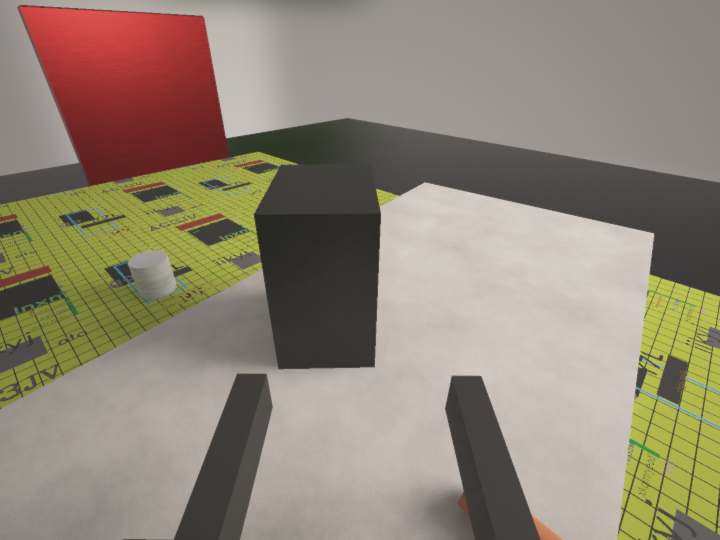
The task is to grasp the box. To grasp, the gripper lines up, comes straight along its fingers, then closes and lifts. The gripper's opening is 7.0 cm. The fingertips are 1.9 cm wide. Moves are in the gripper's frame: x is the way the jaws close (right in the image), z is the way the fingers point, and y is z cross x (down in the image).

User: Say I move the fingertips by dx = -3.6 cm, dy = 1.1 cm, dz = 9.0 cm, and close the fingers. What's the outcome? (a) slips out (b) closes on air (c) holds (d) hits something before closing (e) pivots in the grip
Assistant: d
